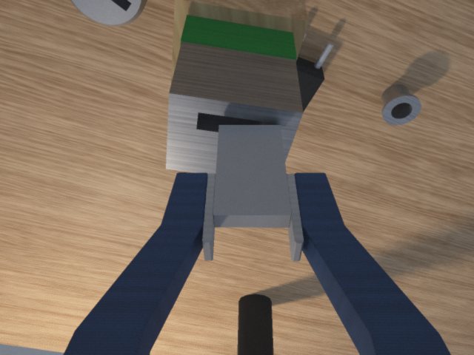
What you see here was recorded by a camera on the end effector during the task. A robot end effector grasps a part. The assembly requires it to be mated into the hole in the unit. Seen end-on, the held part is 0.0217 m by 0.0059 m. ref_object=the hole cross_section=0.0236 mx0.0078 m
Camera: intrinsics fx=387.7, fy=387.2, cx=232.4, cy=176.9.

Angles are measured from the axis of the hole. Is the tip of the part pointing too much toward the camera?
No
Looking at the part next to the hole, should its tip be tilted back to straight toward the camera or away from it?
Its tip should be tilted back toward the camera.
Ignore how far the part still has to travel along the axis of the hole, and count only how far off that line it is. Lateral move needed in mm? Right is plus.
-7.1 mm
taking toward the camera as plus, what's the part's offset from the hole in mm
-0.8 mm
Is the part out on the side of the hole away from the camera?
Yes
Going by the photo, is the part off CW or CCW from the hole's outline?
It's off 10° CCW.
